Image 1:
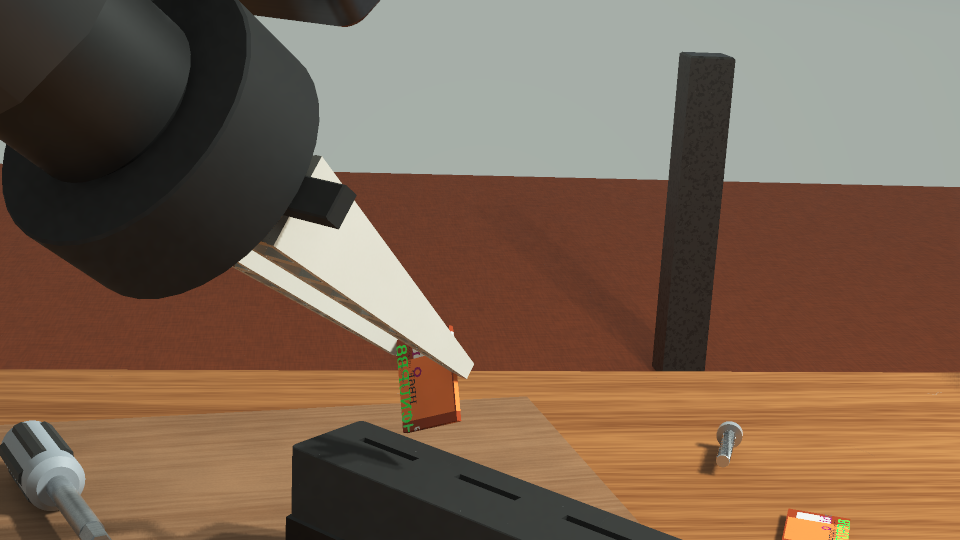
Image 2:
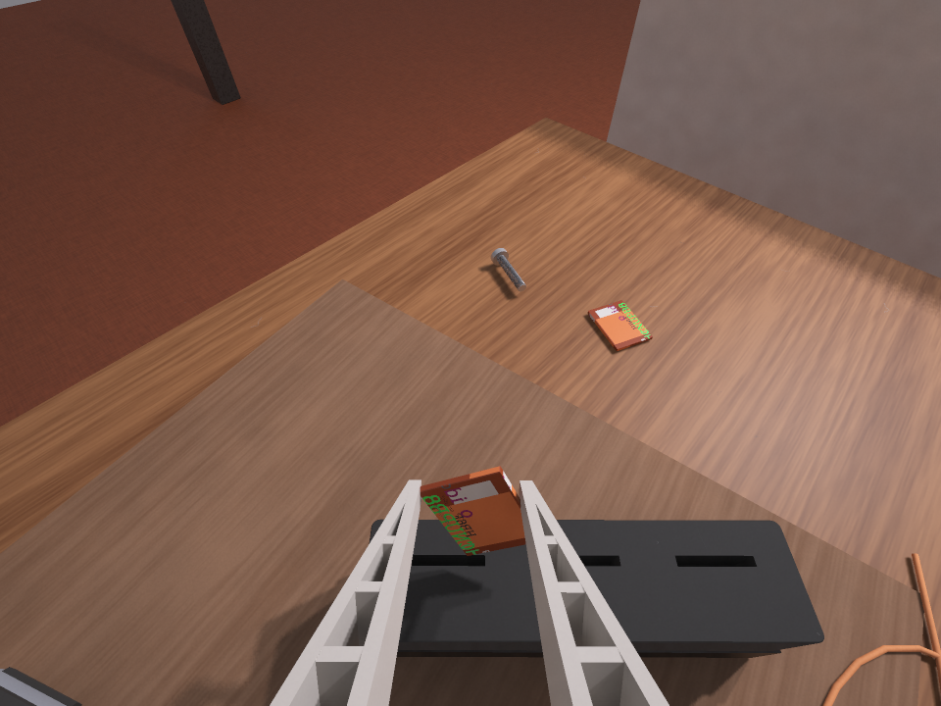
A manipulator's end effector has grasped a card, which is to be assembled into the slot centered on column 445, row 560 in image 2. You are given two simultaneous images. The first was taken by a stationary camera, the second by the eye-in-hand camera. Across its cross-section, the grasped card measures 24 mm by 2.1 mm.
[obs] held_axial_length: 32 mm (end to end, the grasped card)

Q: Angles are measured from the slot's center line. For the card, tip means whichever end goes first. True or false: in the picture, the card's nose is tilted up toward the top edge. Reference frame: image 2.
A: False
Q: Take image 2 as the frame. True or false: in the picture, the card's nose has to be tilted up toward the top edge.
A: True
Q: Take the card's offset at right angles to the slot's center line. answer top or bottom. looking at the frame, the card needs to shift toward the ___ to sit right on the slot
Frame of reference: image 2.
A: bottom
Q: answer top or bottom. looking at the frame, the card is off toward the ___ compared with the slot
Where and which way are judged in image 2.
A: top
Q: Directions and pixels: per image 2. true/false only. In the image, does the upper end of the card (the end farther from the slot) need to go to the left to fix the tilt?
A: false
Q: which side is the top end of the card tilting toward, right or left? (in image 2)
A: left
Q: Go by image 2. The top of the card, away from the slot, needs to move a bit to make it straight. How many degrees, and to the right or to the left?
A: 25° to the right
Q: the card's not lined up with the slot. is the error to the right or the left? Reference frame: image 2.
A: to the right
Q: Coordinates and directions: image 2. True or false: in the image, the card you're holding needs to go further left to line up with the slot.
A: True
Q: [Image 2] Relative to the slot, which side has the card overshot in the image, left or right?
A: Right
